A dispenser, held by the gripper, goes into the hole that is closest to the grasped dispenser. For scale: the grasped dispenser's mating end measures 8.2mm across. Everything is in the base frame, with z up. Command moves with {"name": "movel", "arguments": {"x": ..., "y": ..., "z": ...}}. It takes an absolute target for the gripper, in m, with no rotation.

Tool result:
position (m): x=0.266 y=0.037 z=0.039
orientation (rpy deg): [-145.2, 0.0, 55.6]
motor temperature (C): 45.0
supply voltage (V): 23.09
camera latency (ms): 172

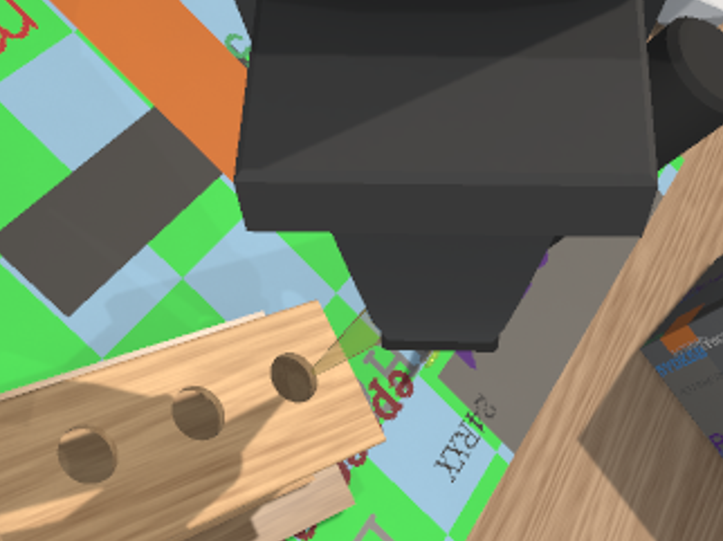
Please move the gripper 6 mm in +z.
{"name": "movel", "arguments": {"x": 0.266, "y": 0.037, "z": 0.045}}
